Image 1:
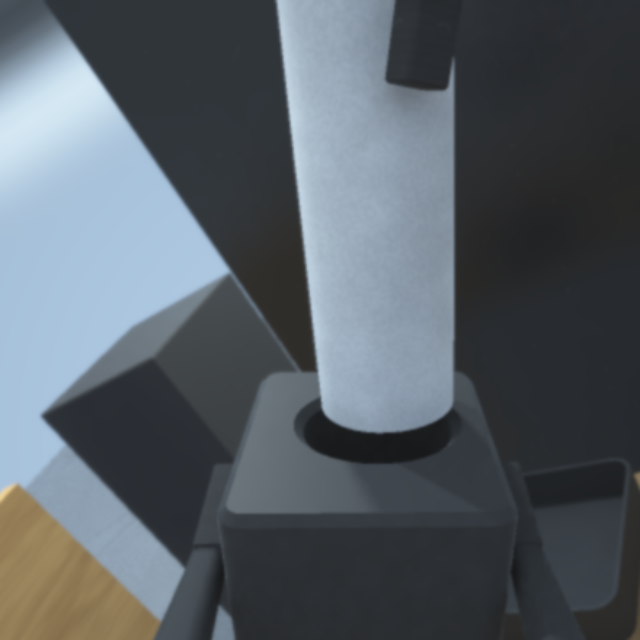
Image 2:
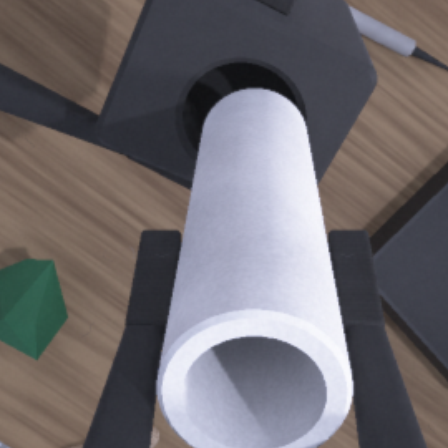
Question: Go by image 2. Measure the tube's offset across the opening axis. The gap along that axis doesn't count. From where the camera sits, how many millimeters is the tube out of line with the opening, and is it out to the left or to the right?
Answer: 4.0 mm, to the right
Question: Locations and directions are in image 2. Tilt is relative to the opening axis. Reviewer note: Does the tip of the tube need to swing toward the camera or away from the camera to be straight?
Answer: The tip needs to swing 4° toward the camera.
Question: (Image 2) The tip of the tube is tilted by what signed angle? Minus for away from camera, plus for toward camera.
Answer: -4°
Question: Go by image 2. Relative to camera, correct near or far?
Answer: Near
